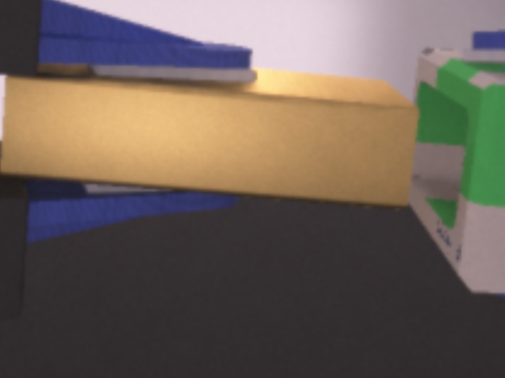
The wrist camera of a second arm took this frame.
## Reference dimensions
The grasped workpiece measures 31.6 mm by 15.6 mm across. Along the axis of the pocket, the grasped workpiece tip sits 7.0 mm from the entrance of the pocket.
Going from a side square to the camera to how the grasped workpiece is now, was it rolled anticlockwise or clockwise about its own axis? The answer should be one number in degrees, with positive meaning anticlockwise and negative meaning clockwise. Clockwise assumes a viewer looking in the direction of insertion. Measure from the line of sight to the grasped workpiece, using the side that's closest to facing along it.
-11

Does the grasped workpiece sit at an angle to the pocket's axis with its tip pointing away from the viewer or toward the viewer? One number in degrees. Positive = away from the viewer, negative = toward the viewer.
0

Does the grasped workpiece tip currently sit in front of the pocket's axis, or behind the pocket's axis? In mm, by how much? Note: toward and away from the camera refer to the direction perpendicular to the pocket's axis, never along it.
0.0 mm

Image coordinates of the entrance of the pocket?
(434, 147)

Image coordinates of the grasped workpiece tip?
(393, 138)

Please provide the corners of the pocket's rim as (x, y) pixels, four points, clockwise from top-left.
(419, 78), (470, 110), (453, 236), (407, 175)

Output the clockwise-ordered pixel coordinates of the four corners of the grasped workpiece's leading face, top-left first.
(383, 79), (419, 108), (406, 211), (373, 161)

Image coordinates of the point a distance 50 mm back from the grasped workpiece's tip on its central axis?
(88, 111)

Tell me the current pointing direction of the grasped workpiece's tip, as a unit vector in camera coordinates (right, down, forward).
[0.99, 0.10, 0.09]

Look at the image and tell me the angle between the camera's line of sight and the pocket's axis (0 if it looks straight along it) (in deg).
76 degrees

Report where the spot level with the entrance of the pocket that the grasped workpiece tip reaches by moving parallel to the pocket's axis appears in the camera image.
(434, 141)

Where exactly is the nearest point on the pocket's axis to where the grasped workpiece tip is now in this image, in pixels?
(393, 144)
